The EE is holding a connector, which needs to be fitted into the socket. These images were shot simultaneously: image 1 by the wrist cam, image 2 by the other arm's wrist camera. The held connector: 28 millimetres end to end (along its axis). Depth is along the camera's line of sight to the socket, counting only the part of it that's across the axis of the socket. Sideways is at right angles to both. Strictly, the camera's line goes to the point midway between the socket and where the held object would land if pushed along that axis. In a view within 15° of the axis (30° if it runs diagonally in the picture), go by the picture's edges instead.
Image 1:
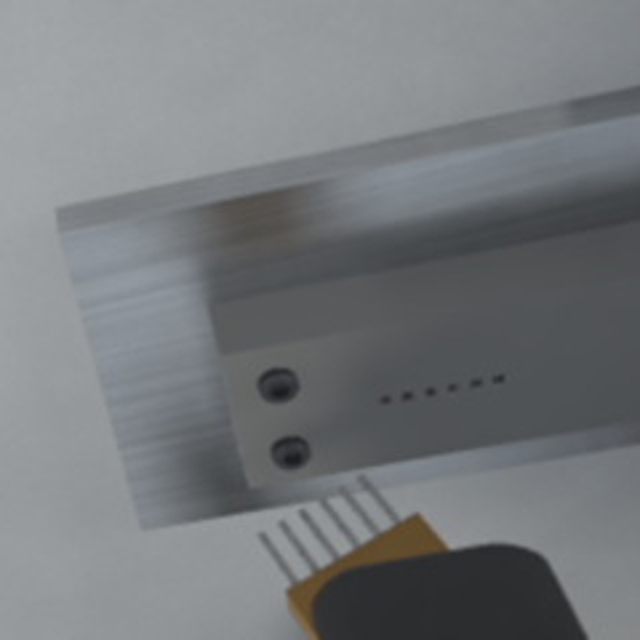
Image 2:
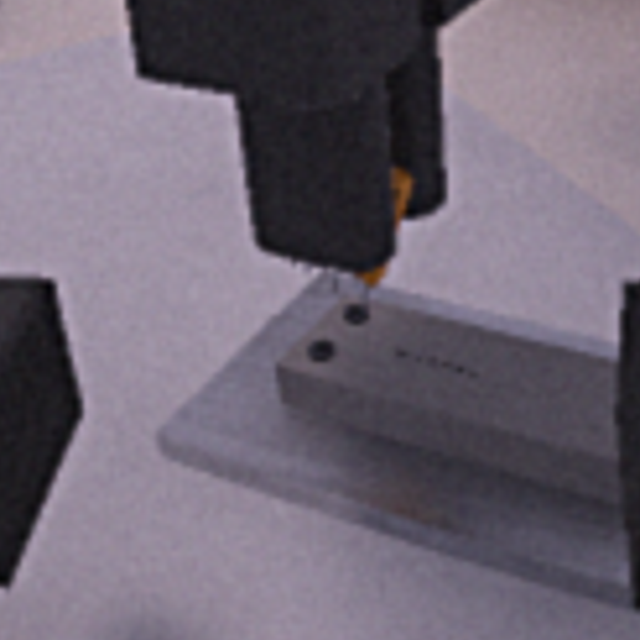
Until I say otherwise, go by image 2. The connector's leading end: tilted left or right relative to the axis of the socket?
Left
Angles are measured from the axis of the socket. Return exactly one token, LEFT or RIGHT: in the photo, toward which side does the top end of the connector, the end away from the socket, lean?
RIGHT
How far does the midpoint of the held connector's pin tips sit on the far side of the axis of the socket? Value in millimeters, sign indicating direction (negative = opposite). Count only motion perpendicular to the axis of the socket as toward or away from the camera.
8.5
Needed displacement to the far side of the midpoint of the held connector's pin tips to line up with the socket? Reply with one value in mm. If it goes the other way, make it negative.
-8.5
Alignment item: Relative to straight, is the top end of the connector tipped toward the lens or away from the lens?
The top end is tipped 17° toward the lens.
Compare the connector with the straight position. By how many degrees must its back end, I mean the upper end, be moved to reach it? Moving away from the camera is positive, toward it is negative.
+17°
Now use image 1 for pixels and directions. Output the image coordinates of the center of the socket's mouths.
(441, 390)
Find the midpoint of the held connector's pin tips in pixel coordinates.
(311, 505)
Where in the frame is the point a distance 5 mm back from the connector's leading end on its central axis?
(341, 544)
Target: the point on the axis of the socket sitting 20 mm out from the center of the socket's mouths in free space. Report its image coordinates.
(521, 548)
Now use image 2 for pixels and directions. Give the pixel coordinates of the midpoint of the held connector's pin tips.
(328, 284)
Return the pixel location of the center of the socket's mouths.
(437, 363)
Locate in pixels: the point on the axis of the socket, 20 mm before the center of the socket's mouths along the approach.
(430, 252)
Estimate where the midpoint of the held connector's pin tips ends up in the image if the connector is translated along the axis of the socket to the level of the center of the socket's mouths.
(334, 340)
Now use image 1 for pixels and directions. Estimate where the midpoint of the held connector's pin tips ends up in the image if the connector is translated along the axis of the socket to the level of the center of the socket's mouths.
(285, 426)
